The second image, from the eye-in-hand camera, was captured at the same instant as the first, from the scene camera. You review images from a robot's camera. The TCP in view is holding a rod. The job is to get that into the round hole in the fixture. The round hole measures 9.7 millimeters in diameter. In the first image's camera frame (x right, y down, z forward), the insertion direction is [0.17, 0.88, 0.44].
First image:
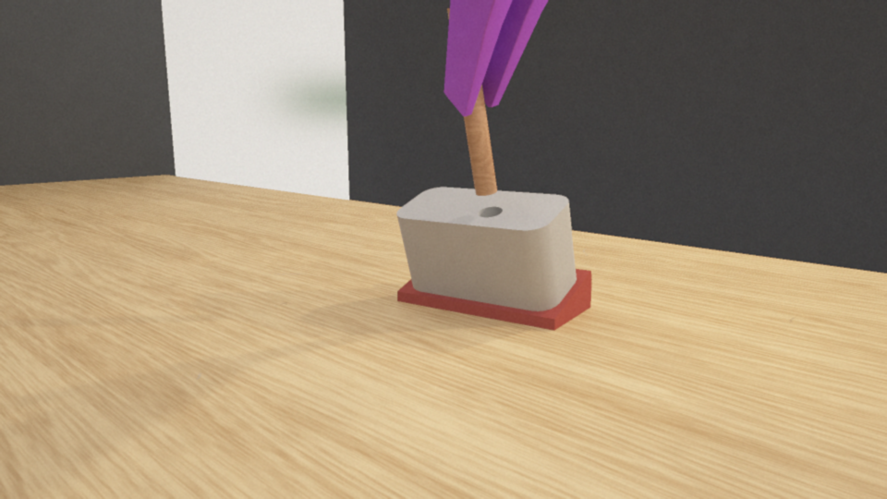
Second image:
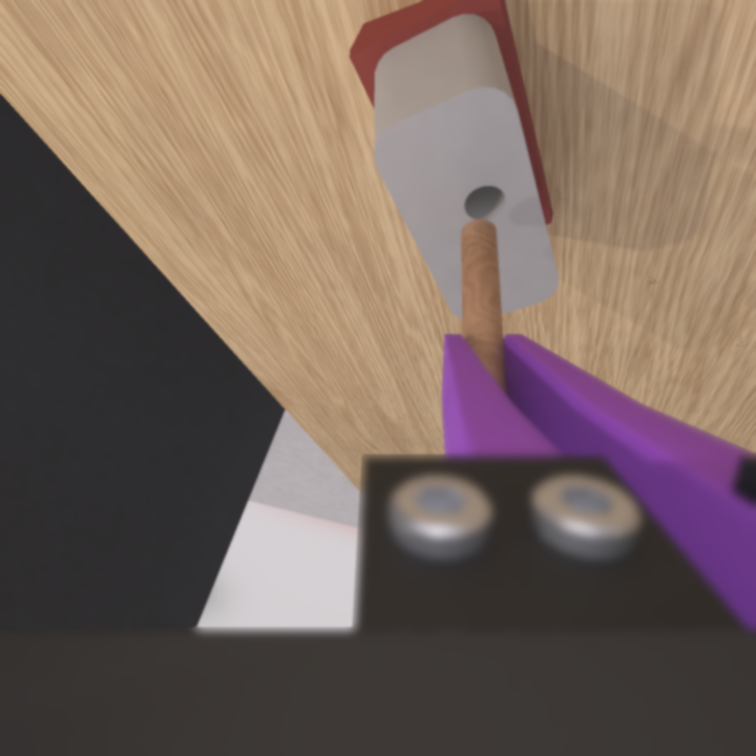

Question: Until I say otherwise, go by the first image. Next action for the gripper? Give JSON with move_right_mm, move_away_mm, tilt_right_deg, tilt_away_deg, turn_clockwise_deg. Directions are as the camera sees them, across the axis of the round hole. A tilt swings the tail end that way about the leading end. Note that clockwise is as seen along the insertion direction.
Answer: {"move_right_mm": 0.2, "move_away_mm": -3.6, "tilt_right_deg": -1, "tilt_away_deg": -6, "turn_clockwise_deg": 0}
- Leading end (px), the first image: [486, 192]
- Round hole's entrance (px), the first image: [490, 212]
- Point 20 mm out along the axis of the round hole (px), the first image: [482, 162]
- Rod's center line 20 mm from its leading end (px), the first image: [478, 141]
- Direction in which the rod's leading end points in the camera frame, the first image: [0.16, 0.93, 0.34]
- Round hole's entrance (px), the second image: [484, 203]
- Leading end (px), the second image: [478, 232]
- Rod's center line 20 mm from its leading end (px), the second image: [481, 300]
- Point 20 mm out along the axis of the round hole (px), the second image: [496, 262]
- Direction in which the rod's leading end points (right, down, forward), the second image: [0.07, -0.87, 0.49]
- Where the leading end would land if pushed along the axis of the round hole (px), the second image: [475, 214]
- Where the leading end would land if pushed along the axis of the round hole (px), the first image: [488, 208]
